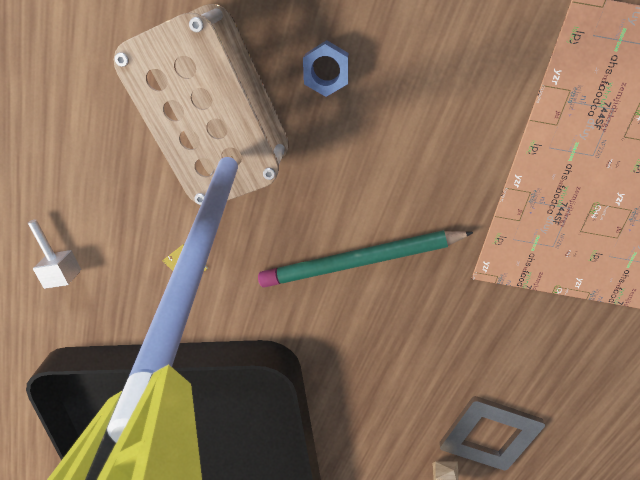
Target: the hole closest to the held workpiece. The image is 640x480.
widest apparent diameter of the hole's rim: 21 px
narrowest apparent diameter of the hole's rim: 19 px
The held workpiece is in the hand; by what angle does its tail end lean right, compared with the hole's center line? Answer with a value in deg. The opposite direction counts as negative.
5
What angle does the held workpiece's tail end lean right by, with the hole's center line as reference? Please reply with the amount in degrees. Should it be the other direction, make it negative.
5
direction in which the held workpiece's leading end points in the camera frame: [0.00, -0.52, 0.86]
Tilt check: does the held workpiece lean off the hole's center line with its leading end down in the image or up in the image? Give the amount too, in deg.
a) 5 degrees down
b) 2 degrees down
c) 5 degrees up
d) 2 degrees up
d
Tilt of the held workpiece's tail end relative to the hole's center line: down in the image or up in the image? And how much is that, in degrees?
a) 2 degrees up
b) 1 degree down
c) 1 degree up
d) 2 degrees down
d
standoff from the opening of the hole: 1.2 mm
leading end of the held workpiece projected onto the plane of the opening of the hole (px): (232, 156)
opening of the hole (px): (231, 157)
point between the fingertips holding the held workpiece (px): (149, 391)
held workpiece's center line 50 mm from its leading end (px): (210, 212)
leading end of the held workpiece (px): (231, 157)
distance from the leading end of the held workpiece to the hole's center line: 0.8 mm
